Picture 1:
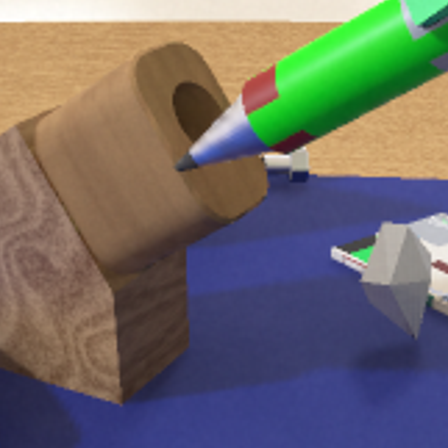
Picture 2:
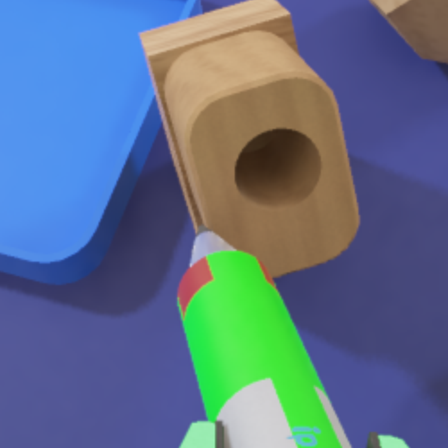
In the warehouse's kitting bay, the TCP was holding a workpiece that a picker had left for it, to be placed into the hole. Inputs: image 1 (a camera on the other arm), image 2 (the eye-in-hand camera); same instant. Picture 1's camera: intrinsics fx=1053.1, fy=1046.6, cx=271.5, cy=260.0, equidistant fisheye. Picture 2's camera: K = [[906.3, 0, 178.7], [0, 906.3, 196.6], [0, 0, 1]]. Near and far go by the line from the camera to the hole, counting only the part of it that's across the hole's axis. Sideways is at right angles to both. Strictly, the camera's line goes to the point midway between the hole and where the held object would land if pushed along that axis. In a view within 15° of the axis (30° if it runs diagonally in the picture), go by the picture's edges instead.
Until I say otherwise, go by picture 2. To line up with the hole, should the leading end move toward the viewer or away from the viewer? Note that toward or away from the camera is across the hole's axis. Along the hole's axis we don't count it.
Toward

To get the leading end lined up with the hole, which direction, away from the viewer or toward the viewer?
Toward

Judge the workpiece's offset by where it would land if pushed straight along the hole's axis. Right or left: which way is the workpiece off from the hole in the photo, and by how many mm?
Left, 18.7 mm

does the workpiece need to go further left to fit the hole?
no
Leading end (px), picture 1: (177, 168)
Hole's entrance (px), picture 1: (200, 116)
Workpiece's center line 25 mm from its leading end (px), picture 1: (266, 118)
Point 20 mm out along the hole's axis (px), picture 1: (267, 77)
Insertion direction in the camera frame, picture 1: [-0.75, 0.35, 0.56]
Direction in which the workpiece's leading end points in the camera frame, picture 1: [-0.75, 0.35, 0.56]
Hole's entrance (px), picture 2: (278, 170)
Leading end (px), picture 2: (202, 228)
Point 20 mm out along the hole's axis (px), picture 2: (304, 212)
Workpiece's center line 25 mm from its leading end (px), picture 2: (224, 289)
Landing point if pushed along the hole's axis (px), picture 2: (201, 228)
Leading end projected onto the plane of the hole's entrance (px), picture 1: (176, 168)

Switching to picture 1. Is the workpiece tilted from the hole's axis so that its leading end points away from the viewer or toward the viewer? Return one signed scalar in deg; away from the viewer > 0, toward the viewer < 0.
0
